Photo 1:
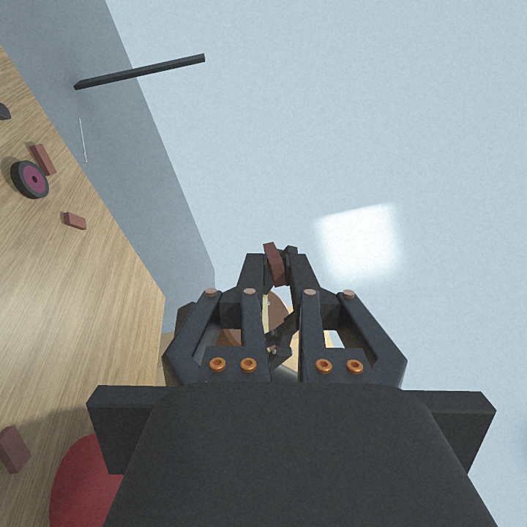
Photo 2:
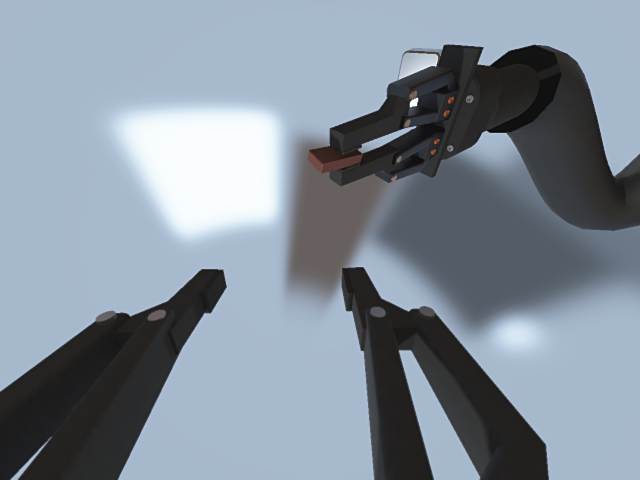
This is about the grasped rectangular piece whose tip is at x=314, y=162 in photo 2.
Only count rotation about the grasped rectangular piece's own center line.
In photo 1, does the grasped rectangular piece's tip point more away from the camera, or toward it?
away
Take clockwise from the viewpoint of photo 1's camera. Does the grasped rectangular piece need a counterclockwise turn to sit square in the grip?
no
